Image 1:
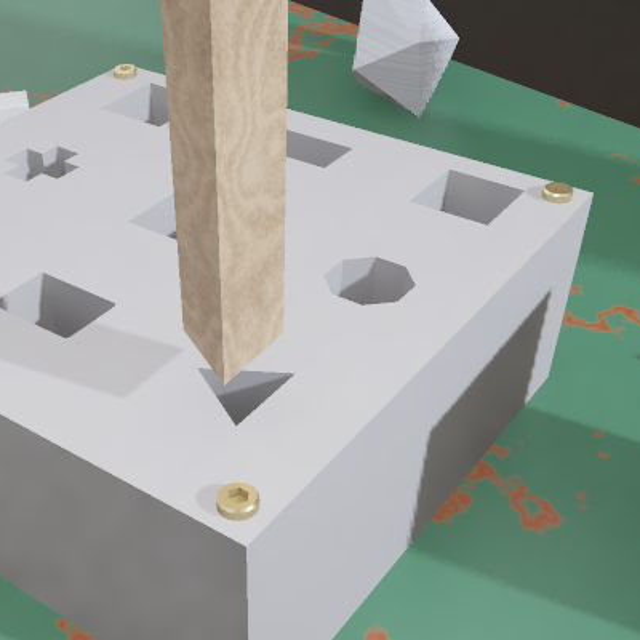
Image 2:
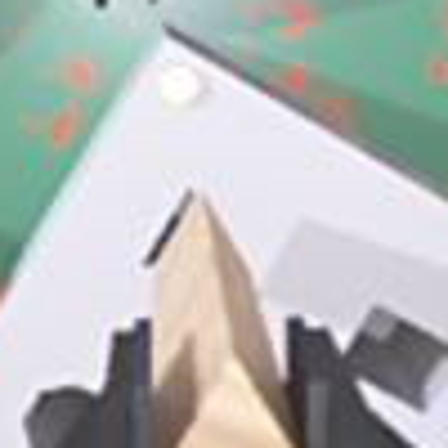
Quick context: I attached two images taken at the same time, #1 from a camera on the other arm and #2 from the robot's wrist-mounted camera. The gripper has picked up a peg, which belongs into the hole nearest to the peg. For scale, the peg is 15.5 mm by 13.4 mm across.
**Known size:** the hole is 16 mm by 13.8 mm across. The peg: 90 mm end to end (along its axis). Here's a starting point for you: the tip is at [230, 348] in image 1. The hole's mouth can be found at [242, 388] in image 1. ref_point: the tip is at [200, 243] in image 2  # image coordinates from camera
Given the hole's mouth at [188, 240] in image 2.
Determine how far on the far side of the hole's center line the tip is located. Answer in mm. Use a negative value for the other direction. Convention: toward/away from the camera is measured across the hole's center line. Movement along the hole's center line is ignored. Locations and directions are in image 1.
-1
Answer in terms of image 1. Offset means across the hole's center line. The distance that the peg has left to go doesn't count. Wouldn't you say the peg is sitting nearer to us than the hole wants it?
Yes
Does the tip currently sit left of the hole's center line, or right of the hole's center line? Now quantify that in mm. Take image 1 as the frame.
Left, 2 mm
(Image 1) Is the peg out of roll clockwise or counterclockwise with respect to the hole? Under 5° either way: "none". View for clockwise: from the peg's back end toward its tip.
none
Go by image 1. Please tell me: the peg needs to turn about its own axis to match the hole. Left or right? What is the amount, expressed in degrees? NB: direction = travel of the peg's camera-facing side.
Left, 2°
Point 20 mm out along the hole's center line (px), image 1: [240, 278]
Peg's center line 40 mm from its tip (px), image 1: [222, 82]
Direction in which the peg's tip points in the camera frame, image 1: [0.03, 0.73, 0.68]
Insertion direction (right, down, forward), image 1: [0.03, 0.73, 0.68]
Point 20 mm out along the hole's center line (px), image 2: [192, 268]
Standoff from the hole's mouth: 9 mm
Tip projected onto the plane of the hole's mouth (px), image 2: [198, 231]
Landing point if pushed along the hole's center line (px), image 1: [231, 393]
